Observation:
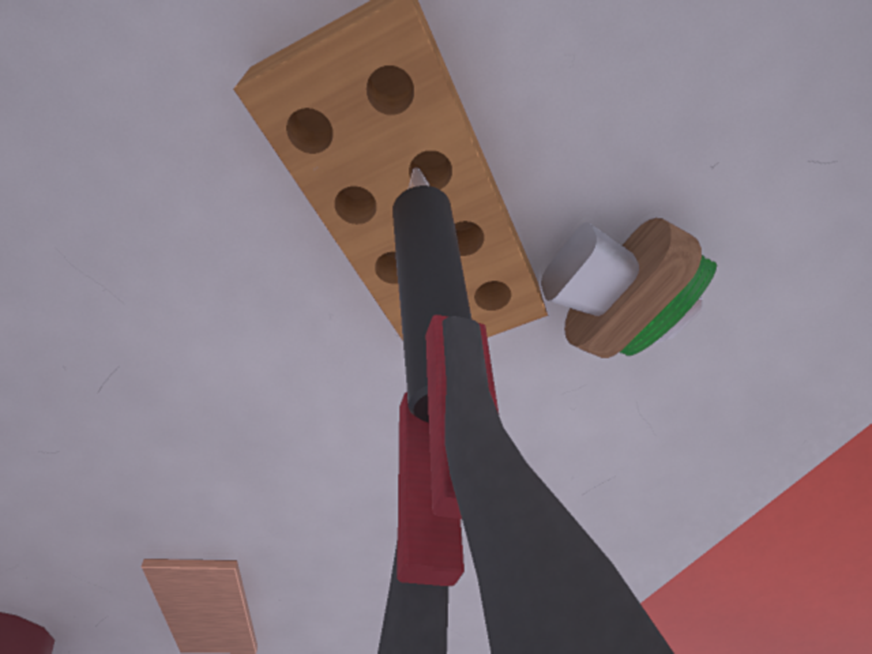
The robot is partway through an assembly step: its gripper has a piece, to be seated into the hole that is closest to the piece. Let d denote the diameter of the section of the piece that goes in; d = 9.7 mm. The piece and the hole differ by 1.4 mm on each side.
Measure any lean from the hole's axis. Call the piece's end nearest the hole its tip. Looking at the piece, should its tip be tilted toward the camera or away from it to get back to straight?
away

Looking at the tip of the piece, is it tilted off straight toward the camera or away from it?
Toward
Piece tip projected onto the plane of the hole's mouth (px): [416, 166]
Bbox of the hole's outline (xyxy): [408, 150, 452, 191]

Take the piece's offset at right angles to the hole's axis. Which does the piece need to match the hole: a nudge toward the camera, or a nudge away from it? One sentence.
It needs a nudge away from the camera.
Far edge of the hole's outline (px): [431, 191]
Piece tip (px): [416, 170]
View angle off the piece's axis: 36 degrees
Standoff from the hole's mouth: 3 mm

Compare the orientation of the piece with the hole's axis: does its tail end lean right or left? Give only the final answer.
Right

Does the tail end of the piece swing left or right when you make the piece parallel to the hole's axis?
Left
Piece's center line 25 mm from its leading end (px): [424, 229]
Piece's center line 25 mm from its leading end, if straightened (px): [417, 213]
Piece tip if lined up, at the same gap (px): [430, 175]
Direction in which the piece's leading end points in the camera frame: [-0.10, -0.77, 0.63]
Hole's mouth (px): [430, 171]
